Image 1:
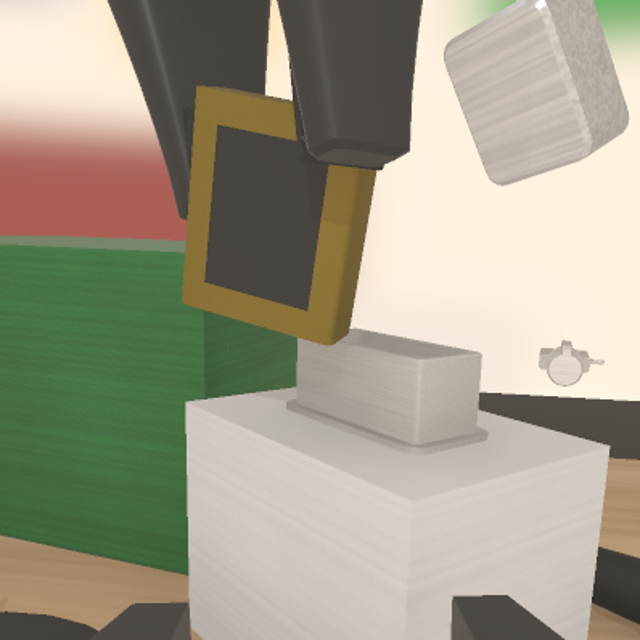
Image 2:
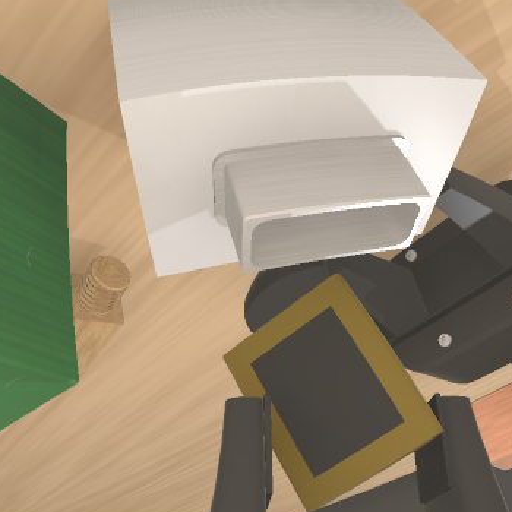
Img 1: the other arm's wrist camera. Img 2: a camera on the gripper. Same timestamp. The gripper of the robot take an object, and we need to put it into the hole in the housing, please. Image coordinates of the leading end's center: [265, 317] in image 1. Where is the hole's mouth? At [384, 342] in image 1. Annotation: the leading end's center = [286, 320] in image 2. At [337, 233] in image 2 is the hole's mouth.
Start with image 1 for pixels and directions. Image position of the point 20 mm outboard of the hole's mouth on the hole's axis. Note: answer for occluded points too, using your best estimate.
[388, 232]
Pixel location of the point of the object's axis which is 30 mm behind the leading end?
[286, 141]
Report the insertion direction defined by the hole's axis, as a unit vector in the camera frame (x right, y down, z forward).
[-0.03, 0.97, 0.23]
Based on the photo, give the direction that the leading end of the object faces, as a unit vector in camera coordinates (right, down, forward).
[-0.15, 0.90, 0.42]
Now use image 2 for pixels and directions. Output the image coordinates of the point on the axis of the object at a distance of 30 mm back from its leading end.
[361, 446]
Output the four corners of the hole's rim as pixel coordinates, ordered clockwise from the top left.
[251, 223], [424, 201], [405, 244], [249, 269]
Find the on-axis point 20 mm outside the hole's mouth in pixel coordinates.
[377, 326]
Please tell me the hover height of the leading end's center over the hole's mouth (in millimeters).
5 mm
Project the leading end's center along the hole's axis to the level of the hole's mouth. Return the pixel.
[279, 302]
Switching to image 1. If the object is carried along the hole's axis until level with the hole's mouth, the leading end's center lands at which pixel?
[264, 342]
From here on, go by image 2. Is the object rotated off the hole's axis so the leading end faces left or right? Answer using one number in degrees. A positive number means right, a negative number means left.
-12
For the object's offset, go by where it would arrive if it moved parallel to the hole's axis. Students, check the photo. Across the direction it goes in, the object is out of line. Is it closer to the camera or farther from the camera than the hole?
Farther
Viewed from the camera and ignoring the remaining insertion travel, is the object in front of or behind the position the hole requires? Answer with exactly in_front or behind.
behind
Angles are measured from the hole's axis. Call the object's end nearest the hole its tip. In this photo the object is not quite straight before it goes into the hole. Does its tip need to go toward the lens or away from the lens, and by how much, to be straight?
Away from the lens, 6°
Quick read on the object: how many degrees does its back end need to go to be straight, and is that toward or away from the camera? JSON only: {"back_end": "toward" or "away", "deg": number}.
{"back_end": "toward", "deg": 6}
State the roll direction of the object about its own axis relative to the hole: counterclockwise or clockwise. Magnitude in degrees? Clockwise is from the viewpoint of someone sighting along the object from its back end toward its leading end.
Counterclockwise, 31°
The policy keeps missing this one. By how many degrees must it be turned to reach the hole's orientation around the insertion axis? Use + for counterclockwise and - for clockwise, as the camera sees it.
-31°
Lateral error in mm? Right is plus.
-15 mm
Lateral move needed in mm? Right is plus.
15 mm
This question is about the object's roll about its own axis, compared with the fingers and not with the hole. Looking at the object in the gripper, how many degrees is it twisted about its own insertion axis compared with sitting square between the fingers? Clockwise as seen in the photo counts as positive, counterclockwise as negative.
-30°
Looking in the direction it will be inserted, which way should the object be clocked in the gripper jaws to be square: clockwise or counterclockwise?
Clockwise
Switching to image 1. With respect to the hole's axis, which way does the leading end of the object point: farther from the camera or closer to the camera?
Farther
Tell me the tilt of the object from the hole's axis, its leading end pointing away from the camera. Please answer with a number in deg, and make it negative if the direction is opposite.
12
